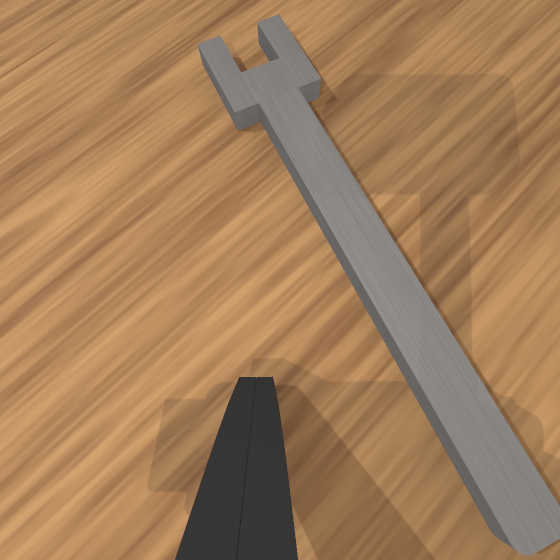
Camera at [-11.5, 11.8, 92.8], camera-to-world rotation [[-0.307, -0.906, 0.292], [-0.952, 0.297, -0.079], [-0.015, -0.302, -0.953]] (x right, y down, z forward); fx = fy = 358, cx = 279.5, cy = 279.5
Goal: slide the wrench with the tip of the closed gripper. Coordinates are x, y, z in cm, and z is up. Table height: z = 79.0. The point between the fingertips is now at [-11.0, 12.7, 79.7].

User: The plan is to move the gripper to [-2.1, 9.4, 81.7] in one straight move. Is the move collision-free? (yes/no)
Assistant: yes

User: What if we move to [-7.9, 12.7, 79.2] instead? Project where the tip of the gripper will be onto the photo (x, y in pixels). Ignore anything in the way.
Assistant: [234, 308]

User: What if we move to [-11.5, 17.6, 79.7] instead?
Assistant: [120, 451]

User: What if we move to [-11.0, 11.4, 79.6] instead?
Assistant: [292, 376]
